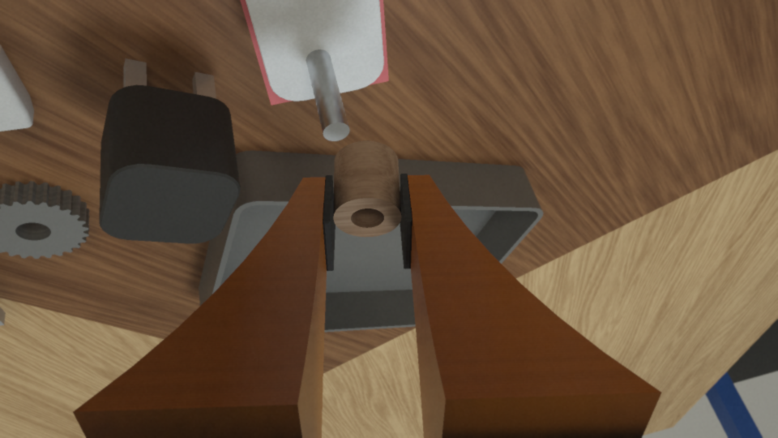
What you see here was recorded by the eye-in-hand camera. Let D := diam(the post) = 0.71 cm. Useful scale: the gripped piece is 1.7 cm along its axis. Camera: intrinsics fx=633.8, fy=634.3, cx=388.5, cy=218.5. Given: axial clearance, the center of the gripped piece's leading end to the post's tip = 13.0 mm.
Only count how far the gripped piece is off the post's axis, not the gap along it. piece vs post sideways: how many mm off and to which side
5 mm, right
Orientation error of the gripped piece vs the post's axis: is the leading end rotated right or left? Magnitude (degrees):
10.7° right
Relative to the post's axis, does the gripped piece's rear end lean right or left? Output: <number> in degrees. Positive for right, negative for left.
-10.7
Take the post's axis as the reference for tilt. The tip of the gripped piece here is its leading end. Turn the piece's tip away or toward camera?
toward
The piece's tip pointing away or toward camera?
away
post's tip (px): x=336, y=131
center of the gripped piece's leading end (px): x=366, y=161
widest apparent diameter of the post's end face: 27 px
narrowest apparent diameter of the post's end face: 18 px
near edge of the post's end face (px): x=333, y=123
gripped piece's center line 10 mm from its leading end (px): x=366, y=193
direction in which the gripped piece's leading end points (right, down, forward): [-0.04, -0.82, 0.57]
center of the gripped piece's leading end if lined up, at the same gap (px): x=345, y=170
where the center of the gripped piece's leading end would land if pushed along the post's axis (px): x=355, y=123
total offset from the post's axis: 6 mm
